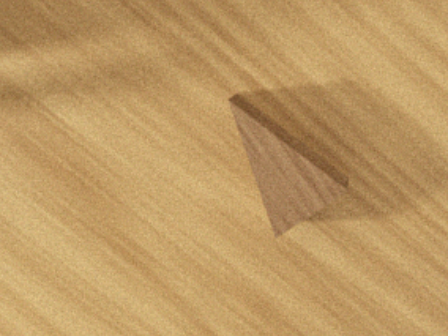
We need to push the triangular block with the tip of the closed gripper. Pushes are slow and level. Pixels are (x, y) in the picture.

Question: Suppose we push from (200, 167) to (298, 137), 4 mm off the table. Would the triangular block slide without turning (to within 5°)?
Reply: No.
